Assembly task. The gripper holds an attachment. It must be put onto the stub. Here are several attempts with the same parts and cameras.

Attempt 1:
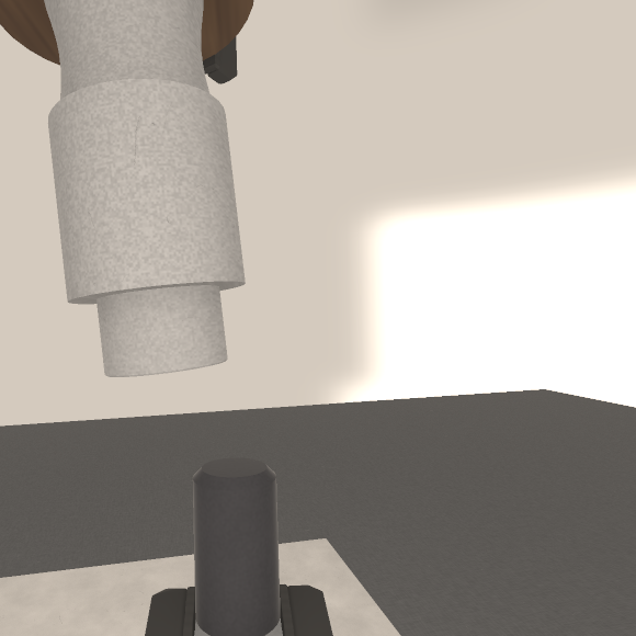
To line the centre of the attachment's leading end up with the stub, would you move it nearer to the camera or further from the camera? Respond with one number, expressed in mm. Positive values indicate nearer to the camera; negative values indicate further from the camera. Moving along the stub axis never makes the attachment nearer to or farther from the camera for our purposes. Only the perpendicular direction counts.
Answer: -14.7
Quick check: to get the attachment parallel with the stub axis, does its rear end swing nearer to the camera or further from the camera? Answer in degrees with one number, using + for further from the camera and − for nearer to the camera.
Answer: 1
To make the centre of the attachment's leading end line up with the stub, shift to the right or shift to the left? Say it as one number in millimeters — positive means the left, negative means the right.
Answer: -13.1
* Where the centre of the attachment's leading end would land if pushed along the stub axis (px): (169, 493)

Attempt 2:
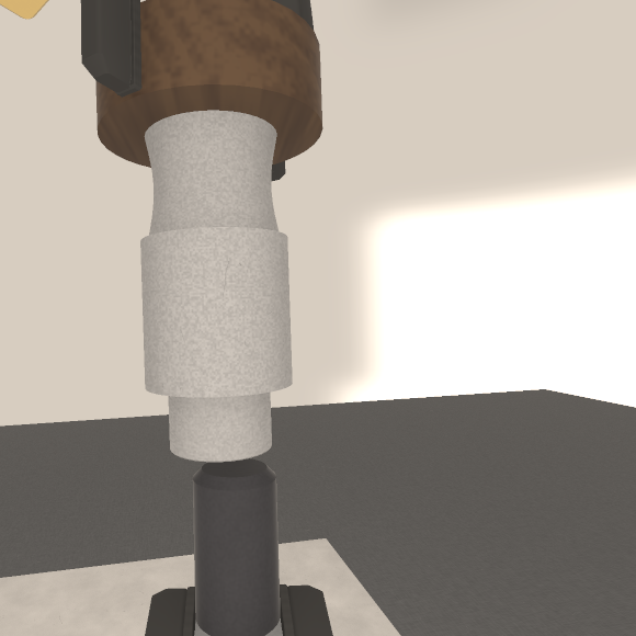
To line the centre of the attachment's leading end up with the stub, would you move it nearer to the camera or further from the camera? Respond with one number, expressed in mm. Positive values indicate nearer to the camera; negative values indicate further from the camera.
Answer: 2.3
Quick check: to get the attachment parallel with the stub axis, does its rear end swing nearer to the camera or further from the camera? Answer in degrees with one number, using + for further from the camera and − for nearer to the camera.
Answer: 2
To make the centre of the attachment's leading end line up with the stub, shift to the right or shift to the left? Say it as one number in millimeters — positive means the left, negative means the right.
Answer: -2.8
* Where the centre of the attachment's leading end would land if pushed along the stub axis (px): (221, 464)
